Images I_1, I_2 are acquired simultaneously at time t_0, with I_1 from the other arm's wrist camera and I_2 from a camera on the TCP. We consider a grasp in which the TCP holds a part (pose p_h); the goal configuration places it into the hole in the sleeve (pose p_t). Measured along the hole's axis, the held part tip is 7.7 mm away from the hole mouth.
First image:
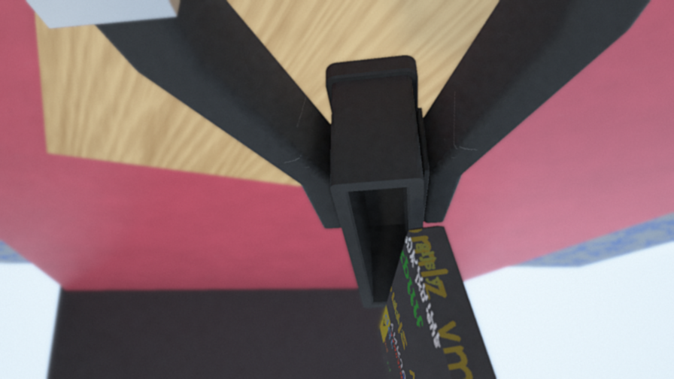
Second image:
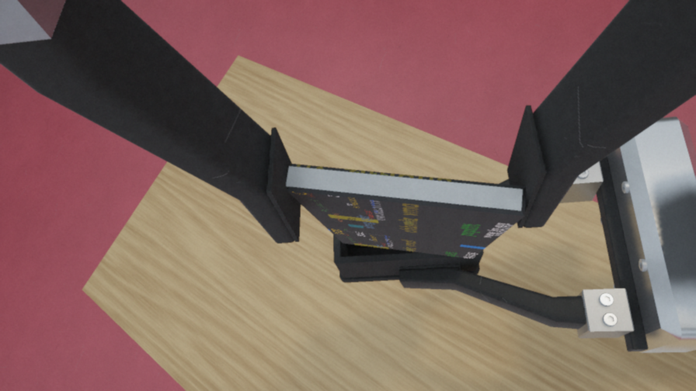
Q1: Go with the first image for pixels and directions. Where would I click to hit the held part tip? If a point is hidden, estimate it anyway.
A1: (403, 286)
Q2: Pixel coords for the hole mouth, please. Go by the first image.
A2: (386, 258)
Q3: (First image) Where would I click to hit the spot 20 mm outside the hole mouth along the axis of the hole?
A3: (391, 339)
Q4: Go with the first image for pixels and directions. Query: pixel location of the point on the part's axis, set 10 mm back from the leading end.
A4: (414, 327)
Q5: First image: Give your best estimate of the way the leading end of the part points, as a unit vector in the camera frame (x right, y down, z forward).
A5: [-0.17, -0.80, 0.57]
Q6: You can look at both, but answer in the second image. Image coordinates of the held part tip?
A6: (407, 243)
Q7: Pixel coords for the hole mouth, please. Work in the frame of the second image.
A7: (406, 240)
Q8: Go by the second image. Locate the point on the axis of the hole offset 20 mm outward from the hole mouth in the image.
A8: (405, 226)
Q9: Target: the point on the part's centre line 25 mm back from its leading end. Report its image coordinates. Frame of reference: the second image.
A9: (406, 235)
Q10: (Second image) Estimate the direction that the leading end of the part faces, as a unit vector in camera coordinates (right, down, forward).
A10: [0.12, 0.22, 0.97]
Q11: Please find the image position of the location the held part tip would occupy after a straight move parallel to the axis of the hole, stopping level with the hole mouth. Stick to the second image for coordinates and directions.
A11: (407, 248)
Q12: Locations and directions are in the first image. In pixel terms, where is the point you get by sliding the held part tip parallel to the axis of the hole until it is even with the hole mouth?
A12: (401, 257)
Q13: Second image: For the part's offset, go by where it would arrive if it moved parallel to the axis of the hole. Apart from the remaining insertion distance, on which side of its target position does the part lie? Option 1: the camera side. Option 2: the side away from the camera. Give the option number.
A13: 1
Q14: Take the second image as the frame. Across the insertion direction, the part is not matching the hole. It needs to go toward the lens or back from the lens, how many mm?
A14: Back from the lens, 4 mm.
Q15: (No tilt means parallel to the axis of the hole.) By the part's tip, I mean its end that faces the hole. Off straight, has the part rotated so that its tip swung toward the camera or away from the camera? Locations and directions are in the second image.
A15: Away from the camera
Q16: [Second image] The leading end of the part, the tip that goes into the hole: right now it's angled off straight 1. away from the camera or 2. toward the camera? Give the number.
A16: 1
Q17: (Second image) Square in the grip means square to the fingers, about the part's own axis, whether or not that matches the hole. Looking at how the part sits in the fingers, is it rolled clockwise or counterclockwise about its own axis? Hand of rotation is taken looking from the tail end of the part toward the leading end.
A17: clockwise
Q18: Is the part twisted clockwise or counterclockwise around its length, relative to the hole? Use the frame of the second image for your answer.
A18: clockwise
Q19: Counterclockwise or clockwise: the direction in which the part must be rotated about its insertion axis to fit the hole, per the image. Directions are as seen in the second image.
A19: counterclockwise
